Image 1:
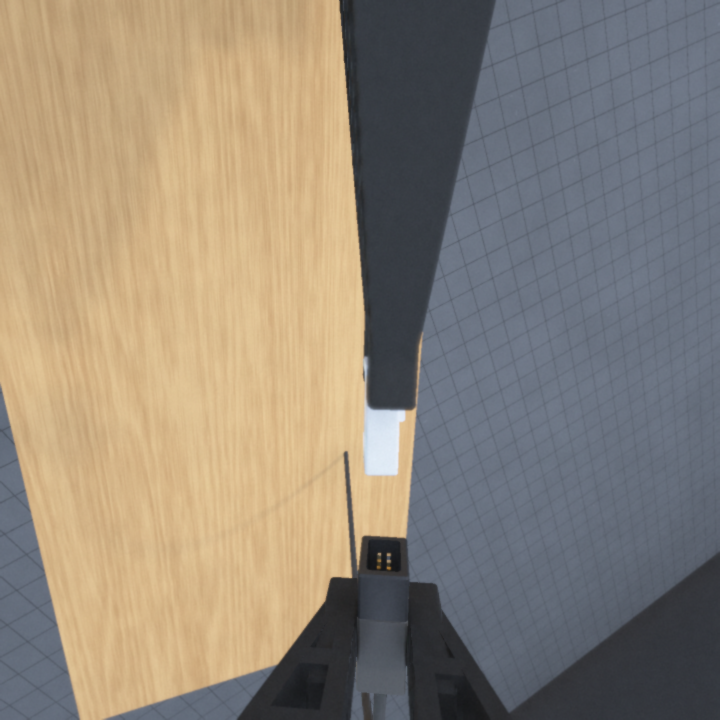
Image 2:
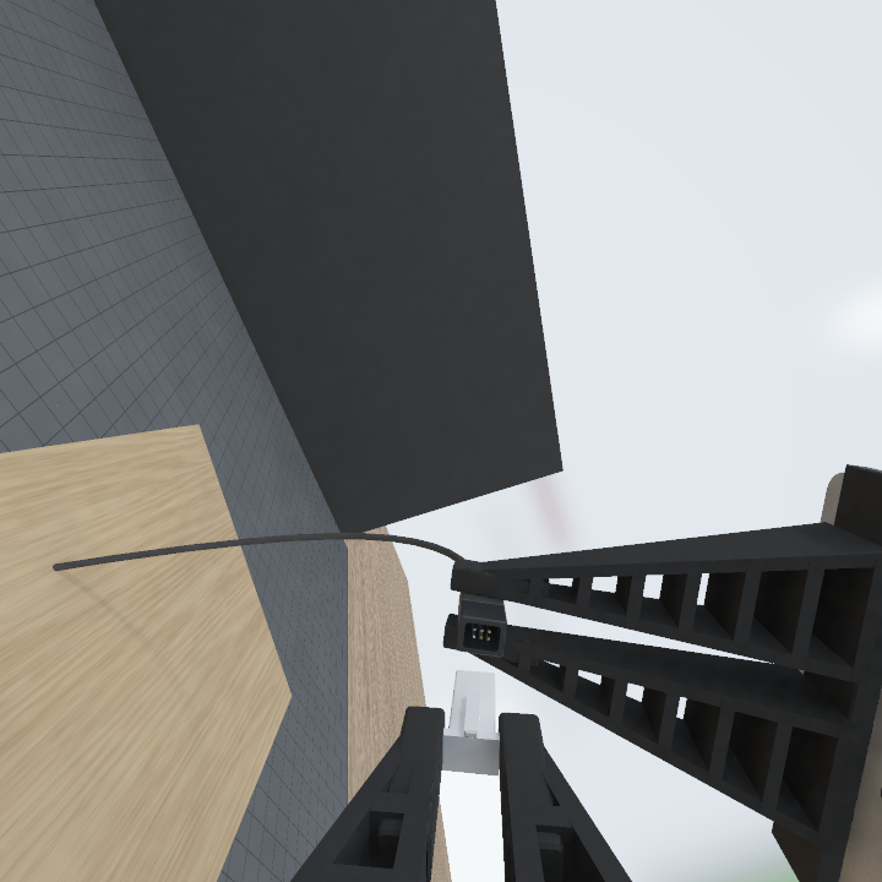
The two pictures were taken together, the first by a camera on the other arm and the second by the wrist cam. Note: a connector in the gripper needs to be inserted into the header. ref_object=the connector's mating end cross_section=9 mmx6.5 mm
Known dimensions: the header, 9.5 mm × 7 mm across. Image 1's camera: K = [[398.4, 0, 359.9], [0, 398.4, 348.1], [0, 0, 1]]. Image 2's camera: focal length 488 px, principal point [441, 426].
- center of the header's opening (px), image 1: [384, 554]
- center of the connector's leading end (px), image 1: [379, 466]
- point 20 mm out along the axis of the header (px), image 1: [386, 466]
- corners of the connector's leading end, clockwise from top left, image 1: [363, 457], [392, 457], [397, 476], [364, 475]
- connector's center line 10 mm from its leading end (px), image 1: [380, 419]
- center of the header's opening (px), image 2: [481, 637]
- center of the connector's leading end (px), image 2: [475, 684]
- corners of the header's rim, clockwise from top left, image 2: [465, 622], [501, 627], [497, 652], [462, 646]
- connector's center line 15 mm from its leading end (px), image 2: [472, 729]
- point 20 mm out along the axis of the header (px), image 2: [484, 682]
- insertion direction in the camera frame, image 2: [0.06, -0.09, 0.99]
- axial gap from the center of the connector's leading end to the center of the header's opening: 18.9 mm
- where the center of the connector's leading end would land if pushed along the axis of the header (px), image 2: [474, 640]
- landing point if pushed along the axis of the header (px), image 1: [377, 548]
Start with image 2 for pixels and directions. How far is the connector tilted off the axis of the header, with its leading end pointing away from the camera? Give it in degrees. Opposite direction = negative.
1
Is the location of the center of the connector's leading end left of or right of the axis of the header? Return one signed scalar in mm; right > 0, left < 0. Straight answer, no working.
-2.1
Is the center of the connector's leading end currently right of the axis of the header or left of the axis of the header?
left
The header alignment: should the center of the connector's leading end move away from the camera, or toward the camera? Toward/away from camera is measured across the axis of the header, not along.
toward
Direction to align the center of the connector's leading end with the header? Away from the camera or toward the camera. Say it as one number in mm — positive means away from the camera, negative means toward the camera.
-1.0
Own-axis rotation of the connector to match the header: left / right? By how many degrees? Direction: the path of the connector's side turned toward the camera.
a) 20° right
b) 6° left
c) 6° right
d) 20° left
c
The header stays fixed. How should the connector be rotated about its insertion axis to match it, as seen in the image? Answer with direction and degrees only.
clockwise 6 degrees
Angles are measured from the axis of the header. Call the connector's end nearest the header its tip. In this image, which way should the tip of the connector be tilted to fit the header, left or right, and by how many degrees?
Left, 3 degrees
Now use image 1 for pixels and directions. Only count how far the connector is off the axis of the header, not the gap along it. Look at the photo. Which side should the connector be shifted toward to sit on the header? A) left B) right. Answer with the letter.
B
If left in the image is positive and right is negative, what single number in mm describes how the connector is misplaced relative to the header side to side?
+1.3 mm
